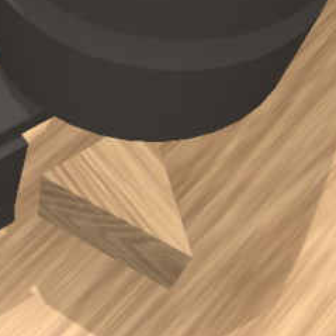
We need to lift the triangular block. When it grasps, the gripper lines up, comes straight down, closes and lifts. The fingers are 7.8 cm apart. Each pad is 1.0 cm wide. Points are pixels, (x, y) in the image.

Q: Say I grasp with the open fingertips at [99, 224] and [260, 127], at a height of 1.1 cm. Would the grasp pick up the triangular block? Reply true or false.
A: false
